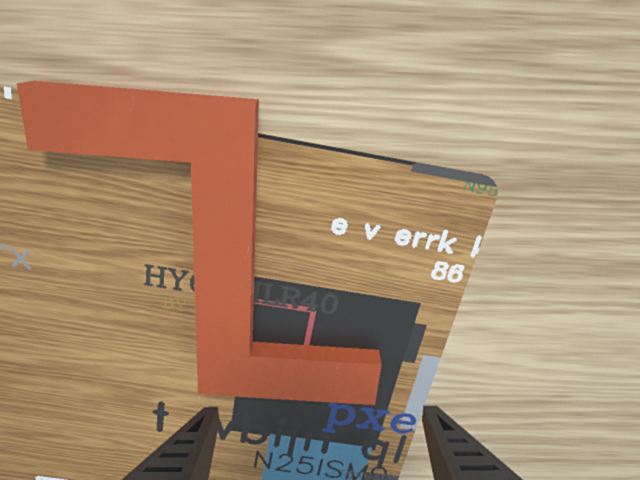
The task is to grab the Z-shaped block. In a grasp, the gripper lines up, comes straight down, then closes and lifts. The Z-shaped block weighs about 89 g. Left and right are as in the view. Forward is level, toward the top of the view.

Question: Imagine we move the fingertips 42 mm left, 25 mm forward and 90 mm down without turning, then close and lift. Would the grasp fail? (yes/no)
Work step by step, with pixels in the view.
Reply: Open fingertips: (157, 218) and (288, 217)
Their height above the table: 19 mm
Way in: clear.
Between the pads: nothing. They close 7 mm short of it.
Answer: yes
